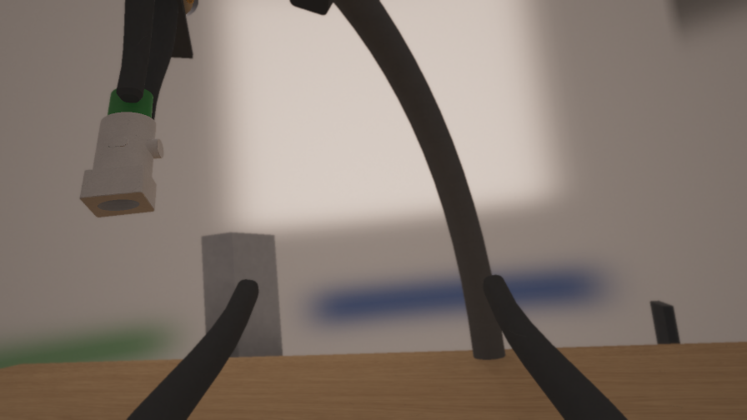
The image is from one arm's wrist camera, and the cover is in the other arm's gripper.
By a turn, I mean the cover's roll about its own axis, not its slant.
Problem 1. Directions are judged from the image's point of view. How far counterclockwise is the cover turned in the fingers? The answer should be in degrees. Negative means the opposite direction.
6

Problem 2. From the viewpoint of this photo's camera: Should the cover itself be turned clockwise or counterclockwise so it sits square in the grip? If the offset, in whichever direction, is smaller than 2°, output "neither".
clockwise

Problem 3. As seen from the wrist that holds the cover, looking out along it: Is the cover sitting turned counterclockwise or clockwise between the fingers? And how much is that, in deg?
clockwise, 6°
